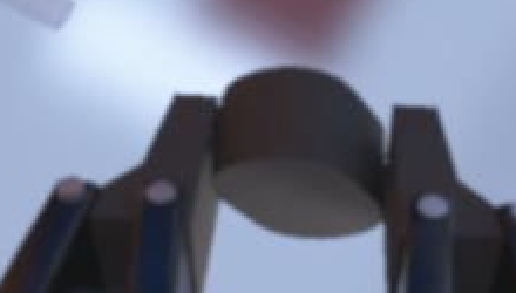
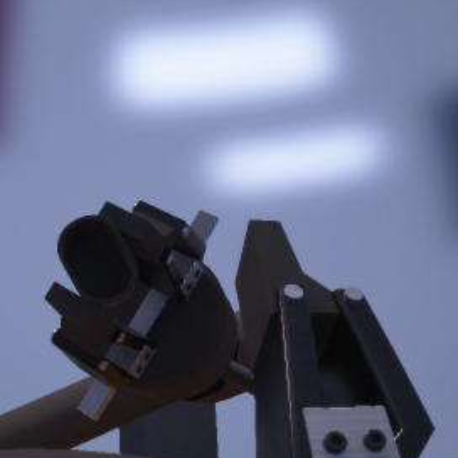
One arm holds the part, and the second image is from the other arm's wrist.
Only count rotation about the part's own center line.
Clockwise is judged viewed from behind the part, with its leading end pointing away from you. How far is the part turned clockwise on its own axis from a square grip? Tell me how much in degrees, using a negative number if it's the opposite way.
-28
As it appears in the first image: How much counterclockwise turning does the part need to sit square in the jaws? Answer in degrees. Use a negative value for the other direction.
-28
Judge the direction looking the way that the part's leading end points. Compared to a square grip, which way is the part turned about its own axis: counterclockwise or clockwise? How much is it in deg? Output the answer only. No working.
counterclockwise, 28°
